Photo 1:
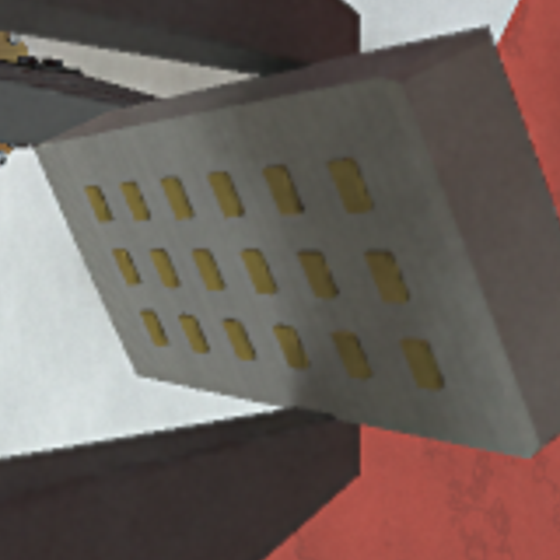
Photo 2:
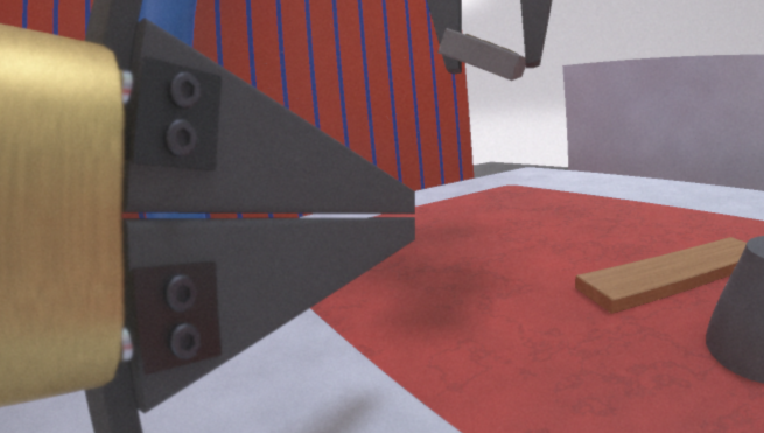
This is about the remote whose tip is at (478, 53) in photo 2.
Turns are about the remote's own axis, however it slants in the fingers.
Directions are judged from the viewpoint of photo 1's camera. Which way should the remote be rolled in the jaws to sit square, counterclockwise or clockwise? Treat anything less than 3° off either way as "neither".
Clockwise
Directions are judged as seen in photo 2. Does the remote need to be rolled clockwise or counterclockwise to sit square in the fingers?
Counterclockwise
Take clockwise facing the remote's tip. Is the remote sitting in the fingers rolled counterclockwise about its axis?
No
